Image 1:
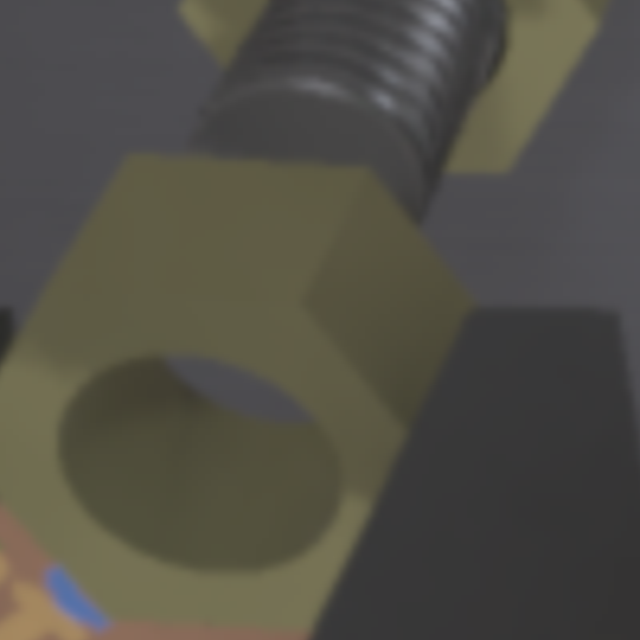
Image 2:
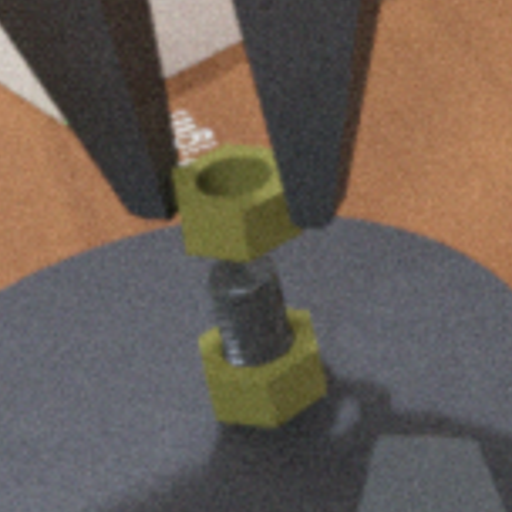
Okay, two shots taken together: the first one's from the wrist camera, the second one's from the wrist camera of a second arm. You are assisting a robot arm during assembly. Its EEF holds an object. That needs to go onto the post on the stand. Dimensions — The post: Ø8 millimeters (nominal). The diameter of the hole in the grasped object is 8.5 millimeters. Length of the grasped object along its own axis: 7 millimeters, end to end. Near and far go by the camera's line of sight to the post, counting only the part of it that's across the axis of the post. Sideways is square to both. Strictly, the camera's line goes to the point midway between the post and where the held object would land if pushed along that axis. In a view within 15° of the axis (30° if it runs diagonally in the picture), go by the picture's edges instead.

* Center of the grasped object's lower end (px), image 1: (275, 319)
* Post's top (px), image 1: (303, 182)
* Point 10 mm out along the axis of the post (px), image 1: (205, 372)
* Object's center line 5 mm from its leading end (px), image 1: (221, 425)
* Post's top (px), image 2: (241, 270)
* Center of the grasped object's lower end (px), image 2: (241, 228)
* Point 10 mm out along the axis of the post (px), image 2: (224, 198)
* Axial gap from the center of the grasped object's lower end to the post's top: 4.1 mm
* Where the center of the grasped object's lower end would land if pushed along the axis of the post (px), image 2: (248, 258)
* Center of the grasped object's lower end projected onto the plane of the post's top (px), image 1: (313, 243)
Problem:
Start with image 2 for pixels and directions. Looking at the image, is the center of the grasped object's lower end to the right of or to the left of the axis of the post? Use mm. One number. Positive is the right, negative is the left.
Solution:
1.1
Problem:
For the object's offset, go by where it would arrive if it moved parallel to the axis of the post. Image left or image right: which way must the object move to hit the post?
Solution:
Image left
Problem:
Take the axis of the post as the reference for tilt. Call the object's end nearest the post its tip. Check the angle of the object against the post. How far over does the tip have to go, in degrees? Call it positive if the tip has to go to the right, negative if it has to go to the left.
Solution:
+3.5°
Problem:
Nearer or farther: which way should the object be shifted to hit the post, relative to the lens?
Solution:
Nearer
